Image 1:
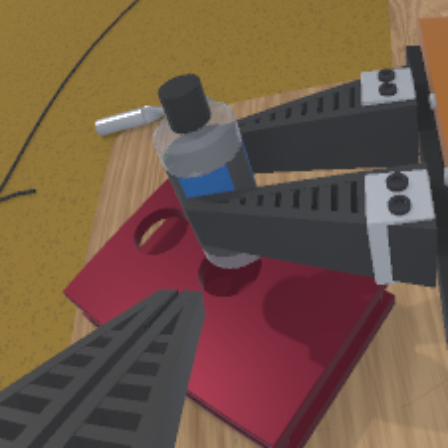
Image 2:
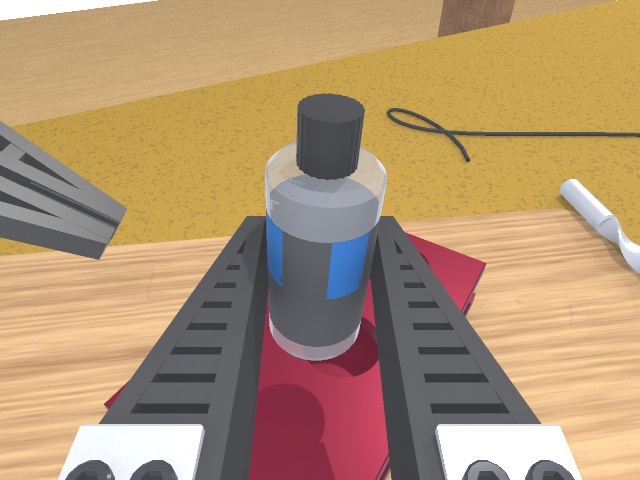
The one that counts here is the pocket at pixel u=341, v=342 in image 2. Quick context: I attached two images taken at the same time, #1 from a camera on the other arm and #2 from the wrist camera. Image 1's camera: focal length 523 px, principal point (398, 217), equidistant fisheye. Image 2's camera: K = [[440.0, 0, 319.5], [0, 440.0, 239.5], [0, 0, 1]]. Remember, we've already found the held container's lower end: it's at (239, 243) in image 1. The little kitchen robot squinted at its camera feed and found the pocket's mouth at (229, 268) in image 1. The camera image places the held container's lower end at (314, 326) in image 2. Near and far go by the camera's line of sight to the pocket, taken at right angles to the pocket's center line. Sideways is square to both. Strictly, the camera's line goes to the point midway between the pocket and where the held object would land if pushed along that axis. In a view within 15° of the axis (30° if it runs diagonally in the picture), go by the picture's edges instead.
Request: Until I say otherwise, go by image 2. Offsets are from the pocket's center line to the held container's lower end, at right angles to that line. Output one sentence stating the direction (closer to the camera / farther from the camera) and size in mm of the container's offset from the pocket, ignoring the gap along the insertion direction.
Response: The container is 14 mm closer to the camera.
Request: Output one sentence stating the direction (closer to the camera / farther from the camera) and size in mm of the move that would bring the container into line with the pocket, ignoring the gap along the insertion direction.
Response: Move it 14 mm farther from the camera.
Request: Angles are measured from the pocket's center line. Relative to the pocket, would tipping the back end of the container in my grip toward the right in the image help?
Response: No
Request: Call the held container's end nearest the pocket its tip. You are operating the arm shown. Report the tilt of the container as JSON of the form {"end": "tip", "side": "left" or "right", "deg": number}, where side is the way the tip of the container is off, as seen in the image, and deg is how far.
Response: {"end": "tip", "side": "left", "deg": 3}
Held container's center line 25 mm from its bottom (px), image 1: (218, 192)
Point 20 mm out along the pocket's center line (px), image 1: (213, 238)
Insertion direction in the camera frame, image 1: [0.05, 0.65, 0.76]
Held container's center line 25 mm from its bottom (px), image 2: (319, 263)
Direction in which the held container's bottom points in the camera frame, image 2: [-0.06, 0.75, 0.66]
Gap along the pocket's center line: 27 mm
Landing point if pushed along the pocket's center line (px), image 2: (315, 376)
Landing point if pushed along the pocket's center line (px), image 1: (258, 285)
